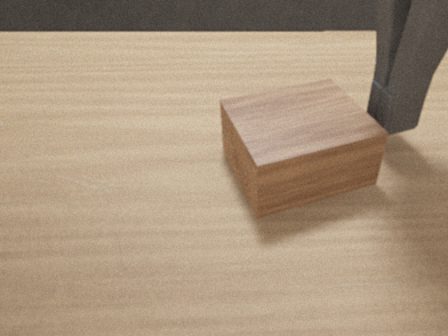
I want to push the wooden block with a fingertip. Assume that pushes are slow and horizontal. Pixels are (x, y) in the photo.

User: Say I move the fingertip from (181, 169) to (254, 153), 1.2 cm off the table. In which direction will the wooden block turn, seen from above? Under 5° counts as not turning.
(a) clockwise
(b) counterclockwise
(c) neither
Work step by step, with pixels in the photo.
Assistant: In the photo, it goes mostly right.
The center of mass is at (297, 141).
The push's line passes through the center of mass.
Pushing right, through the center of mass, slides it with almost no turn.
Answer: c
